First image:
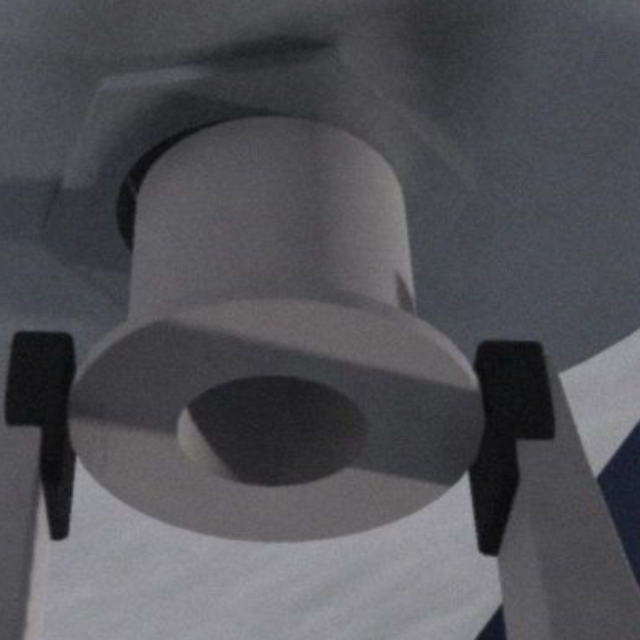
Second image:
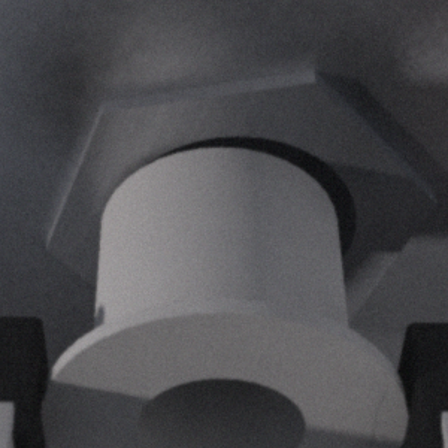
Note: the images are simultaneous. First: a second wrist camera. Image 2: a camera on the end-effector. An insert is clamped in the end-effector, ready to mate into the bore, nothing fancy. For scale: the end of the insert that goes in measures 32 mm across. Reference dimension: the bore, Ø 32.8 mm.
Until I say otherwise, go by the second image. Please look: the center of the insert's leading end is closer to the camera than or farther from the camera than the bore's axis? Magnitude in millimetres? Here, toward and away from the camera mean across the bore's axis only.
Farther, 1 mm

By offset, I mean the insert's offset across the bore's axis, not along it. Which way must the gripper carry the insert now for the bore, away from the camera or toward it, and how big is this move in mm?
Toward the camera, 1 mm.

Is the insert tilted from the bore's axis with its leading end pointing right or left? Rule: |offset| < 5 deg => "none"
none

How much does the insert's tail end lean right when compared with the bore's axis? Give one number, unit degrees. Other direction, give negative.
0

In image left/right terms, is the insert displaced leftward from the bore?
Yes

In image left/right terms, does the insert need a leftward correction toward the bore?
No

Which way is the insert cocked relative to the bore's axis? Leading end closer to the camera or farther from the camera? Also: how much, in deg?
Closer, 1 deg

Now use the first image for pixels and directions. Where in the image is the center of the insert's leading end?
x=268, y=215

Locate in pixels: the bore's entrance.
x=250, y=216

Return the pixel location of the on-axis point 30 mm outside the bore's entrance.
x=250, y=421

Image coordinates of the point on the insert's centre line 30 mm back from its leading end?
x=271, y=418

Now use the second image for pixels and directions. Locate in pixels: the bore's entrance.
x=233, y=227

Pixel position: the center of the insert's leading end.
x=217, y=233

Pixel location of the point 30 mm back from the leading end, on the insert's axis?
x=220, y=414

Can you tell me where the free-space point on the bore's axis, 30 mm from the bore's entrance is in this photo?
x=239, y=404

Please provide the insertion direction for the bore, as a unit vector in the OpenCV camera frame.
[0.08, -0.71, 0.70]

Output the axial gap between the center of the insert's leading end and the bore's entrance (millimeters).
1 mm

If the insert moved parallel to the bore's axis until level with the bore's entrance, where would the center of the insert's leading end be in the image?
x=217, y=230

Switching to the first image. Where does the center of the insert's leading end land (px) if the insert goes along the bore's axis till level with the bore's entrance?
x=268, y=212
